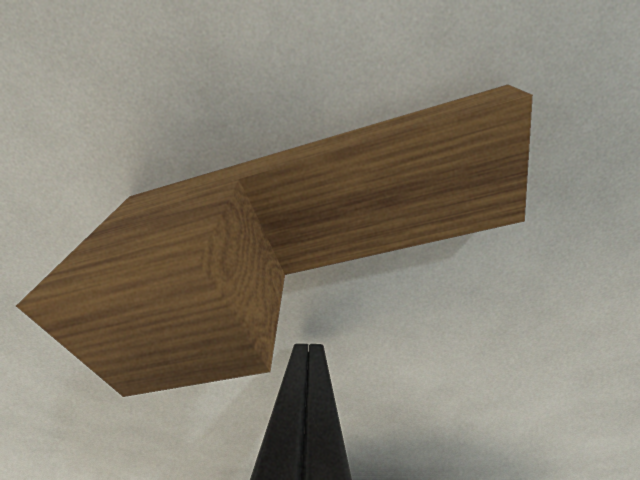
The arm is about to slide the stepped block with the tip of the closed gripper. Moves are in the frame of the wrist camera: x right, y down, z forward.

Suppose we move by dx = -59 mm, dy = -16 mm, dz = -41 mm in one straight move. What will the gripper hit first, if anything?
The stepped block
